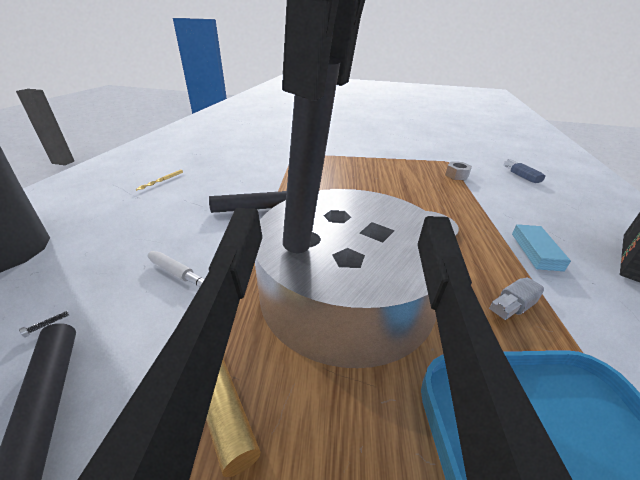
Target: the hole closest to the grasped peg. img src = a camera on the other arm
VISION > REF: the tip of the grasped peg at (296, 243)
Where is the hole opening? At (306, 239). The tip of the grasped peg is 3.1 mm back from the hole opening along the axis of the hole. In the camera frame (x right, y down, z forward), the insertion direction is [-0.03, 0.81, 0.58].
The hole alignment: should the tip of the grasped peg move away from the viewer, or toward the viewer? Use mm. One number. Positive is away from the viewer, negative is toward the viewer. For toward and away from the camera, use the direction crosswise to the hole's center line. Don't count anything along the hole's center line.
9

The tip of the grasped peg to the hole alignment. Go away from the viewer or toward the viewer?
Away

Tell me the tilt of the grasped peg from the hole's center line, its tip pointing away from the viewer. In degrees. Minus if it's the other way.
7.4

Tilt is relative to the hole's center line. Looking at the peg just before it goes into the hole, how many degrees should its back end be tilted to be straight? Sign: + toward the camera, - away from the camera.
-7.4°
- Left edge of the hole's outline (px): (291, 239)
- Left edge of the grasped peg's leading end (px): (282, 242)
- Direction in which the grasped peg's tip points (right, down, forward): [-0.15, 0.73, 0.67]
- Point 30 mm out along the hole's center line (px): (305, 194)
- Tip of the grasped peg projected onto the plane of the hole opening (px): (296, 247)
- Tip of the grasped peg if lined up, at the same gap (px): (306, 234)
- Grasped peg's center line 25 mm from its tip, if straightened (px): (295, 205)
